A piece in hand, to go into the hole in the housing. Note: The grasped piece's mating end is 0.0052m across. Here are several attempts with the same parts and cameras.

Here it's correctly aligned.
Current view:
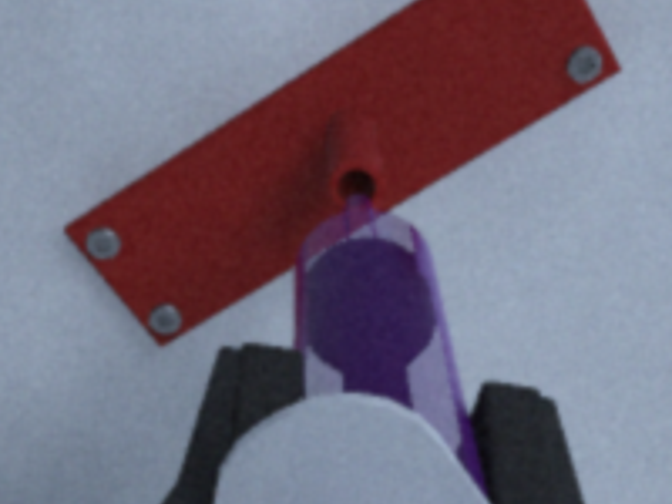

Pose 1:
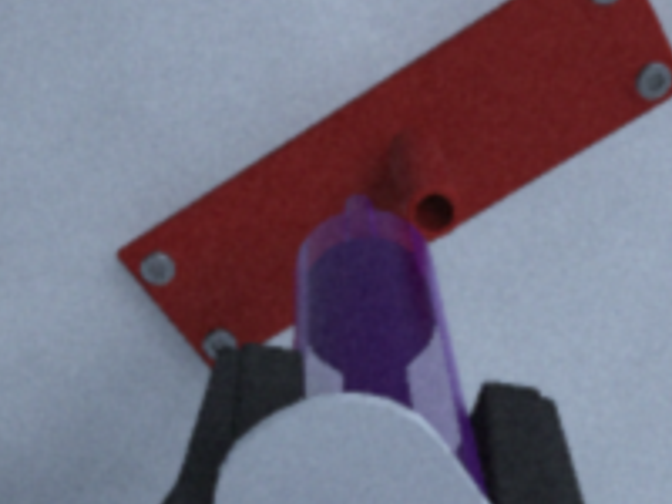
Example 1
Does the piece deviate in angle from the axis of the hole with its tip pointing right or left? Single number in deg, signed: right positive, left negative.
2
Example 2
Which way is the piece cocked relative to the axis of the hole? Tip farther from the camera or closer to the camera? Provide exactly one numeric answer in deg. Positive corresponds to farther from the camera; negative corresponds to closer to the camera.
1
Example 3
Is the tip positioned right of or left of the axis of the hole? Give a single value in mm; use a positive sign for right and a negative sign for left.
-11.2
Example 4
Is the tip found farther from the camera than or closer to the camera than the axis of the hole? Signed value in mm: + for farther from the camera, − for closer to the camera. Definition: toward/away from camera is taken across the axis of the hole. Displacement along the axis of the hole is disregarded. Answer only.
-4.2
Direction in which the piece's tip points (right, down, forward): [-0.06, -0.50, 0.86]

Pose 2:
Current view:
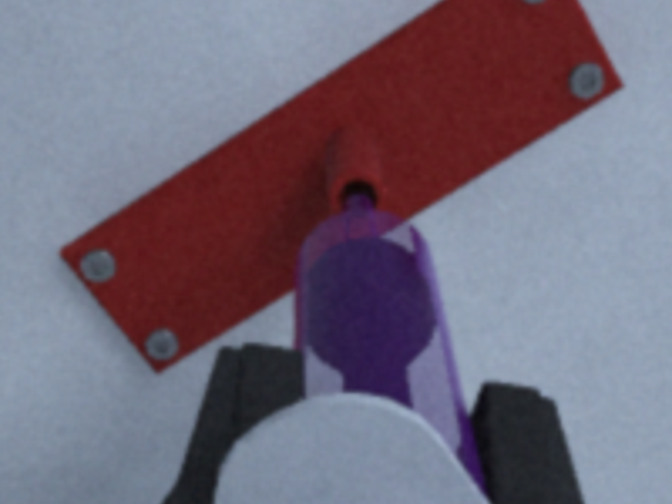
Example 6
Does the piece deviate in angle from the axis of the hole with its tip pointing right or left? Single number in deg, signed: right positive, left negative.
1
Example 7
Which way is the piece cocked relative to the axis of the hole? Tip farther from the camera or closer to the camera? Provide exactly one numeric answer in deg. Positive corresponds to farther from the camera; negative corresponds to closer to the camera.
-3
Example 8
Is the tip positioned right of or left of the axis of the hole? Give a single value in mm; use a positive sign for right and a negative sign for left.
-0.1
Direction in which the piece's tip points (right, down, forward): [-0.06, -0.50, 0.86]

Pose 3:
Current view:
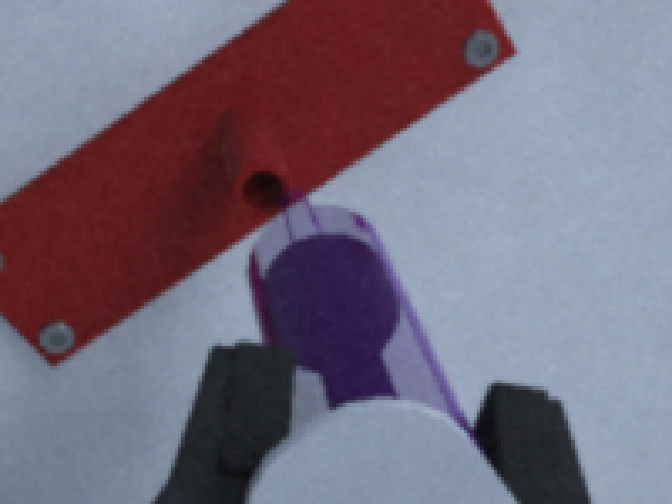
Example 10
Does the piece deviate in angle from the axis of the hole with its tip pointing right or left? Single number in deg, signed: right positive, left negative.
0
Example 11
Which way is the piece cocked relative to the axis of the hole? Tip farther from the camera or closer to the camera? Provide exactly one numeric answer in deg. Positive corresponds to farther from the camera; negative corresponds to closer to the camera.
0
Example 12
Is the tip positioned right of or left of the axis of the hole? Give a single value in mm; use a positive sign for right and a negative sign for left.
4.0
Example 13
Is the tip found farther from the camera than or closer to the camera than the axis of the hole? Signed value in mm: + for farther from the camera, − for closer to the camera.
2.4
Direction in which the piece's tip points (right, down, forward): [-0.20, -0.51, 0.84]

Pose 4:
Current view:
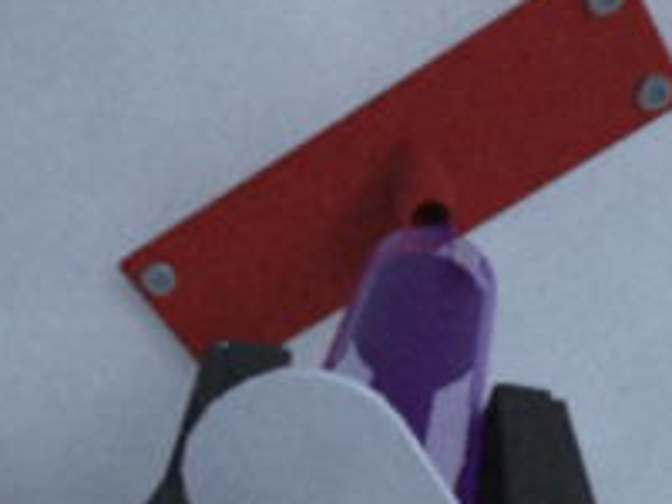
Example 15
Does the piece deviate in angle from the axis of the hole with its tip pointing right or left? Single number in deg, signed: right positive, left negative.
10
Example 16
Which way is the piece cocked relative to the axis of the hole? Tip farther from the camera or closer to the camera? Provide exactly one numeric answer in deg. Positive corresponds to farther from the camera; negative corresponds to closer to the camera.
5
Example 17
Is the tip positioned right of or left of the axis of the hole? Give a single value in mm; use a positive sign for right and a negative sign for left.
1.5
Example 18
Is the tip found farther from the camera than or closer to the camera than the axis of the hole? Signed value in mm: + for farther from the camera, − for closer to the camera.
2.3
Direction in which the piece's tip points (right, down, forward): [0.13, -0.45, 0.89]

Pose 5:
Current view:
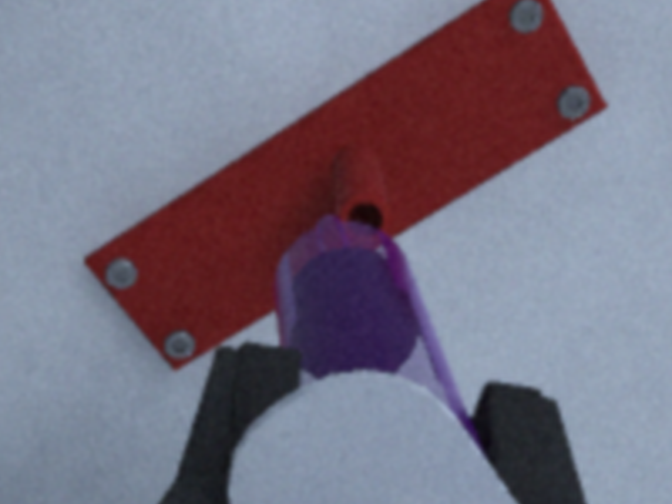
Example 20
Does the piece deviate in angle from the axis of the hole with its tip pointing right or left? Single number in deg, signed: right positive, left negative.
-3
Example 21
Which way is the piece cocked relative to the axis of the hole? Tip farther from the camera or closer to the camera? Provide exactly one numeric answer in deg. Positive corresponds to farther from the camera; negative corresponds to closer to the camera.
2
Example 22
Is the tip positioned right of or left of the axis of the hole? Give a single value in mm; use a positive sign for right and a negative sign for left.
-5.9
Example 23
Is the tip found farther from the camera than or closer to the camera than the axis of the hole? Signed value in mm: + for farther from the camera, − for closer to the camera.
-6.7
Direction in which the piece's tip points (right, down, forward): [-0.13, -0.45, 0.88]

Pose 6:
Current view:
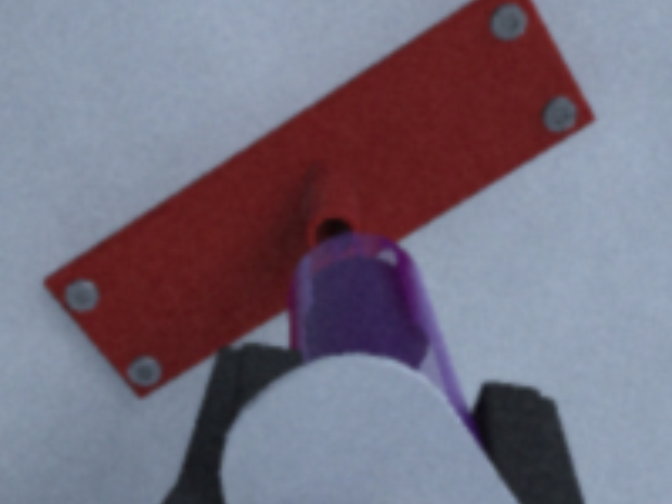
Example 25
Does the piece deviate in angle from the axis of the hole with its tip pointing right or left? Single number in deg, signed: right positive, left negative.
-1
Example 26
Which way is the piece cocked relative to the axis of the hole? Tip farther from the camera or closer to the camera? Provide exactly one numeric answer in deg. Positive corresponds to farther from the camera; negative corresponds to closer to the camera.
3
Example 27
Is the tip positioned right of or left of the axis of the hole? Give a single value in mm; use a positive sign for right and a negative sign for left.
2.0
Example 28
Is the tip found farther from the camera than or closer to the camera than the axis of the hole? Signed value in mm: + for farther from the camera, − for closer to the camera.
-0.4
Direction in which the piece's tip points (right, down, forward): [-0.09, -0.41, 0.91]

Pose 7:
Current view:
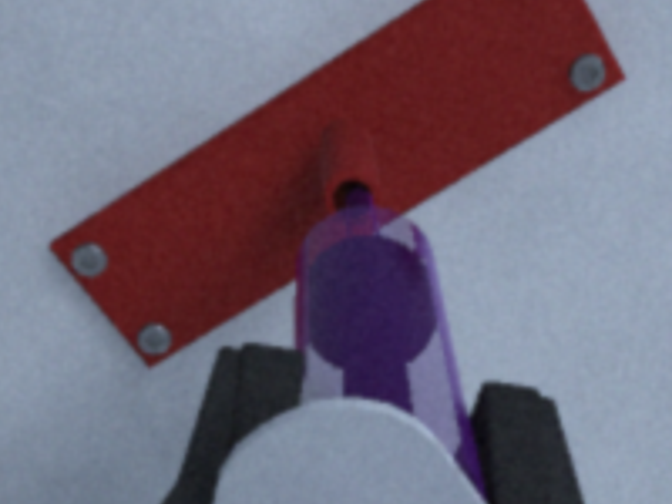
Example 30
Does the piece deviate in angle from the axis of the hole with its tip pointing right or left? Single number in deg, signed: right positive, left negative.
1
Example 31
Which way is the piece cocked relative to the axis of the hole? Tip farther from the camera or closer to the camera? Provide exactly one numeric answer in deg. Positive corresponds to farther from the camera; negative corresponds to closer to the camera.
-2
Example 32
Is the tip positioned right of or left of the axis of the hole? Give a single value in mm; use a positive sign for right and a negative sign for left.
1.1
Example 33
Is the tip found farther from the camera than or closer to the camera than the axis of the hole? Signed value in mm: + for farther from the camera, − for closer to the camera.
0.6
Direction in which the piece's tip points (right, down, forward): [-0.06, -0.51, 0.86]
